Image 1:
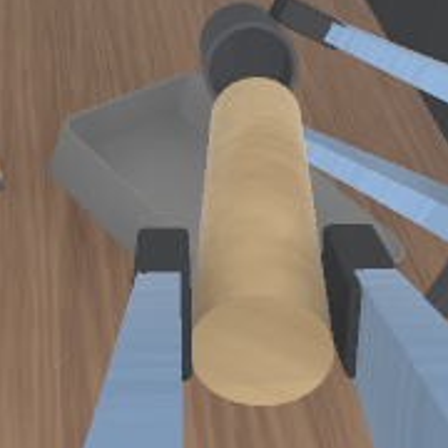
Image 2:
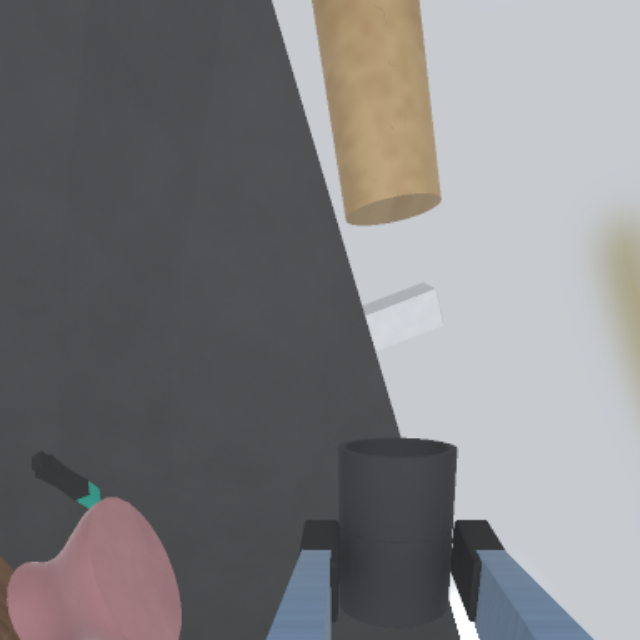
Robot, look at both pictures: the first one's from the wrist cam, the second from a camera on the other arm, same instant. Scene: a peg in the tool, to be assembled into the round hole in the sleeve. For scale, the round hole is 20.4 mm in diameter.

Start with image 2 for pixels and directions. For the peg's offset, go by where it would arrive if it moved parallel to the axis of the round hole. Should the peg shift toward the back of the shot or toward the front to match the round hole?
Toward the front

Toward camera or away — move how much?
2.4 mm toward the camera.

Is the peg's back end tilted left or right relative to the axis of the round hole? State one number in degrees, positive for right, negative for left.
-10

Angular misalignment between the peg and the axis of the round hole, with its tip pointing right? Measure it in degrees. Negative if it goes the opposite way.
10
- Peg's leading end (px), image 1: (255, 119)
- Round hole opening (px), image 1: (251, 70)
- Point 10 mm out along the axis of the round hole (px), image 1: (255, 79)
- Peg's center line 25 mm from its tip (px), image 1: (257, 182)
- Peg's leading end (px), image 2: (392, 210)
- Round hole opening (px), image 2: (396, 446)
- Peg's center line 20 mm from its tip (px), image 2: (375, 80)
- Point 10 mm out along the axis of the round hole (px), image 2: (398, 394)
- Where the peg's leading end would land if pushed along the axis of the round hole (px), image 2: (387, 444)
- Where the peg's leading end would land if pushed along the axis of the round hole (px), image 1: (238, 71)

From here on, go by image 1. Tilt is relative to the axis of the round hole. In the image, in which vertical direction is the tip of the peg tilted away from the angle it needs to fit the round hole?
Up

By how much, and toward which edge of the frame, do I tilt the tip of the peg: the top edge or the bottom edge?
9° toward the bottom edge
